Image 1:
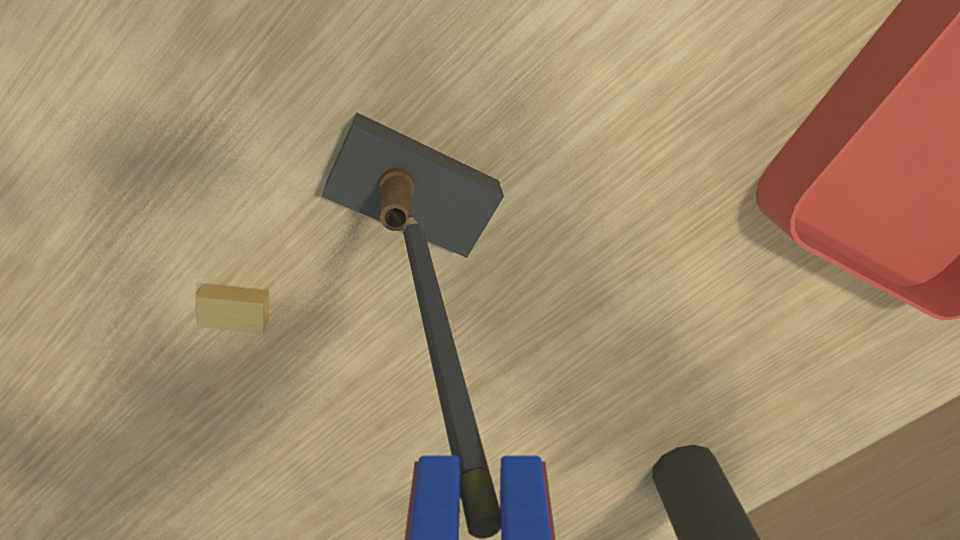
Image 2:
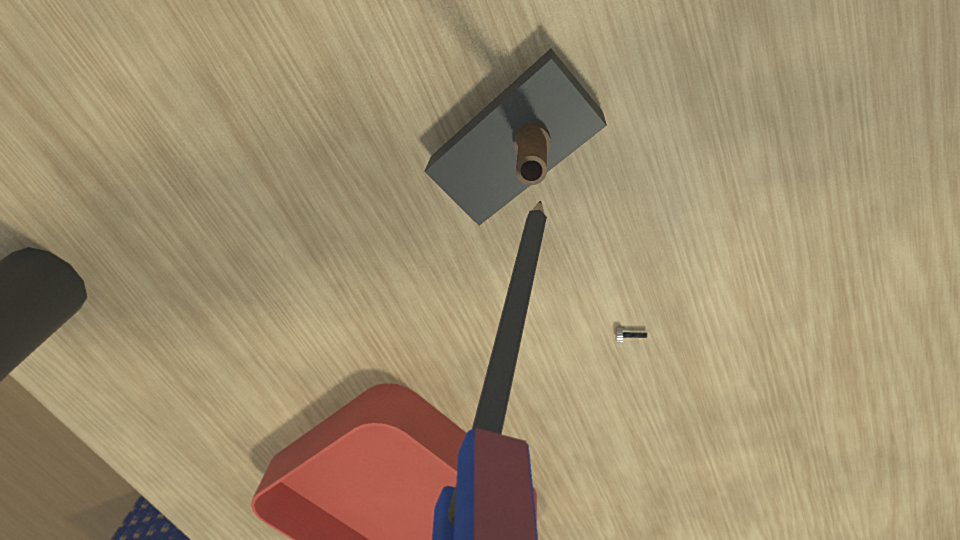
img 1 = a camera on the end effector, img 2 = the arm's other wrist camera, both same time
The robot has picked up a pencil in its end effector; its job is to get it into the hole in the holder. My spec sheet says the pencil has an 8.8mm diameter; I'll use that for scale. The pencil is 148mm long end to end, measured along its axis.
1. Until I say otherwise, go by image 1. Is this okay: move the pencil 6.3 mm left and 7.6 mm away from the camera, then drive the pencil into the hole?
No. Swing the pencil's tail end 7° left and 4° toward the camera, pivoting on its leading end. Then make that move, and slide it straight in.
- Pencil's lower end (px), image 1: x=409, y=215
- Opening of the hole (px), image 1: x=395, y=217
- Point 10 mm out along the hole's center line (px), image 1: x=394, y=227
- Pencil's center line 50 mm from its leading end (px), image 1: x=426, y=284
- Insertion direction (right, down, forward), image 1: [-0.10, -0.53, 0.85]
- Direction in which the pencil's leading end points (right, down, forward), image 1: [-0.22, -0.58, 0.79]
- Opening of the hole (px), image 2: x=531, y=170
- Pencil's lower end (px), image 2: x=540, y=201
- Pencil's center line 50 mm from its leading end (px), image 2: x=523, y=271
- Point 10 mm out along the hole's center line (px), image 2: x=531, y=179
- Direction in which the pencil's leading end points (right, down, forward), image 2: [0.20, -0.60, 0.77]
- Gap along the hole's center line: 12.5 mm
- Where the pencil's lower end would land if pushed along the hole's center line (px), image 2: x=540, y=189
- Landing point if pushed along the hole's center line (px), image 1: x=409, y=203
